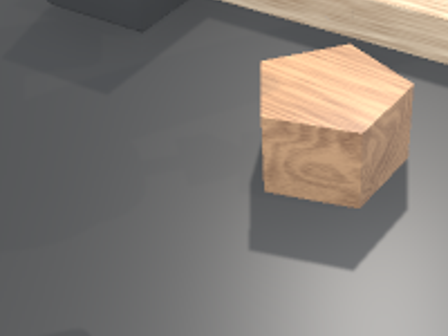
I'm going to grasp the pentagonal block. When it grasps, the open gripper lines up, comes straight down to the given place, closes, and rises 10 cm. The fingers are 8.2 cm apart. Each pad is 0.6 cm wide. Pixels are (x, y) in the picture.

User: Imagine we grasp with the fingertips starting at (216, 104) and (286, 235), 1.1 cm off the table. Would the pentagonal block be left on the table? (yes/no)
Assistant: yes
